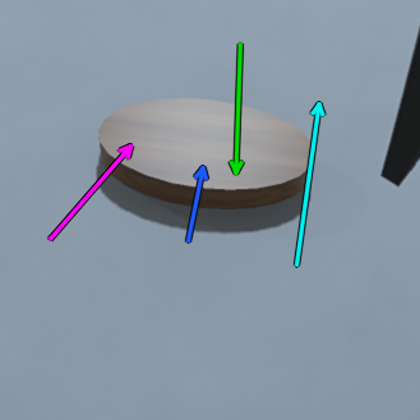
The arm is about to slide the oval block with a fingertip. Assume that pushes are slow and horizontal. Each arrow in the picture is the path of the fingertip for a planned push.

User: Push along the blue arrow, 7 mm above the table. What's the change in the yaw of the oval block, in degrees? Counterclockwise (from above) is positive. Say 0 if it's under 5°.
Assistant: 0
